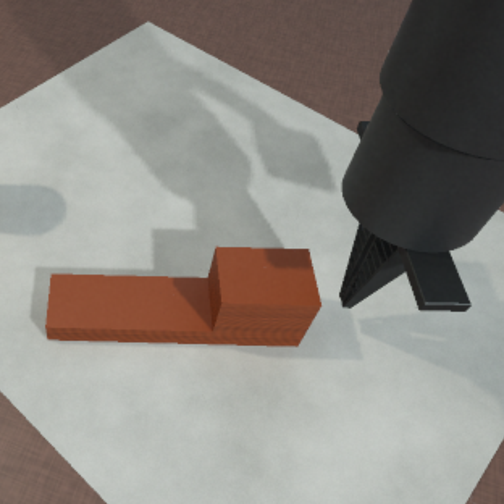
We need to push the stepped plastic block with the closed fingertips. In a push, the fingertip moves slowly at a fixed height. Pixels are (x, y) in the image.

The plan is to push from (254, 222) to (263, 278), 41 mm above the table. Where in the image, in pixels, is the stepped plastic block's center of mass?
(207, 301)

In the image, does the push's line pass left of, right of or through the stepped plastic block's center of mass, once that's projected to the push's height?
Right of it

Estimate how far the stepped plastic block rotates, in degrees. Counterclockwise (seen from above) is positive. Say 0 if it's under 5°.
-15
